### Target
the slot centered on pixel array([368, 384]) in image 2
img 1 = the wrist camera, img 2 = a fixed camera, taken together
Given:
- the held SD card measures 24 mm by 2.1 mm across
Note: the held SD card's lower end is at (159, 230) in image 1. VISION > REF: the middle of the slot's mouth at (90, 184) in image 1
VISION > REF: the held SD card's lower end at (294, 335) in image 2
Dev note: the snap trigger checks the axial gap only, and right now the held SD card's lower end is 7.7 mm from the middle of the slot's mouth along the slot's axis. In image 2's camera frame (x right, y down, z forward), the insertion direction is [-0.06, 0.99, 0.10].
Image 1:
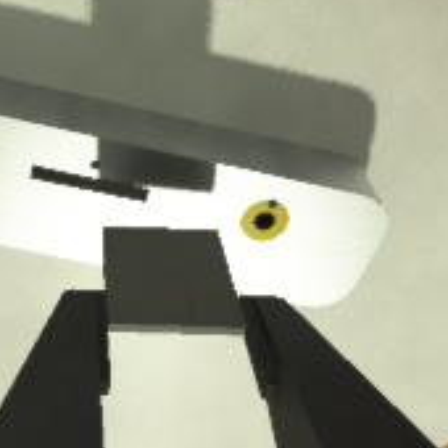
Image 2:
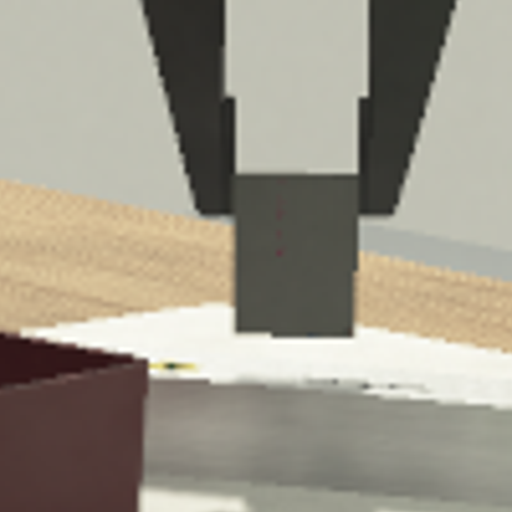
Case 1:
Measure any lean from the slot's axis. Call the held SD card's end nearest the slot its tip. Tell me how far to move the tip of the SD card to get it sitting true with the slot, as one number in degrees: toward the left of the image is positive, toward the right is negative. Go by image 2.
3°
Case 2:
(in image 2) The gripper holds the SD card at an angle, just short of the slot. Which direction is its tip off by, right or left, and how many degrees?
Right, 3 degrees
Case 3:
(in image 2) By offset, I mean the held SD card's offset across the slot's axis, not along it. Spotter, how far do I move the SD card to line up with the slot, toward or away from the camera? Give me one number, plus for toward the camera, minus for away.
+5.1 mm
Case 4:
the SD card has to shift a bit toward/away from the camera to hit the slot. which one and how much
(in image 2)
toward, 5.1 mm
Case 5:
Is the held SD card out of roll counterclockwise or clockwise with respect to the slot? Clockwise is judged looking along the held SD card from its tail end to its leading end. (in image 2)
counterclockwise
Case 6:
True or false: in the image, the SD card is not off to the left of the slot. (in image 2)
False
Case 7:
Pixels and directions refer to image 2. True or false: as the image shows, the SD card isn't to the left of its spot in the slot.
False
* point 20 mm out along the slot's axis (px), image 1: (86, 236)
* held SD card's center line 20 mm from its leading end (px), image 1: (169, 288)
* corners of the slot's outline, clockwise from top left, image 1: (32, 164), (150, 189), (146, 203), (29, 178)
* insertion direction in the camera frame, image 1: [0.05, -0.66, 0.75]
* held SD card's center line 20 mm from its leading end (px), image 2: (295, 234)
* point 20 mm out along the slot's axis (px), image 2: (375, 282)
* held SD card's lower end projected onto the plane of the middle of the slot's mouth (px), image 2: (292, 374)
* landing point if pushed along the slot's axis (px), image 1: (158, 211)
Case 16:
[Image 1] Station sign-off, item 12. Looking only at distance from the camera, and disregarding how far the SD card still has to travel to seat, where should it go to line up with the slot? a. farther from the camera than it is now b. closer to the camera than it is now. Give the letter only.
b
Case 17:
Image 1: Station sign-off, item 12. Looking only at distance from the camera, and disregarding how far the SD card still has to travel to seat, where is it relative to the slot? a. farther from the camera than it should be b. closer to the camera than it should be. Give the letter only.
a
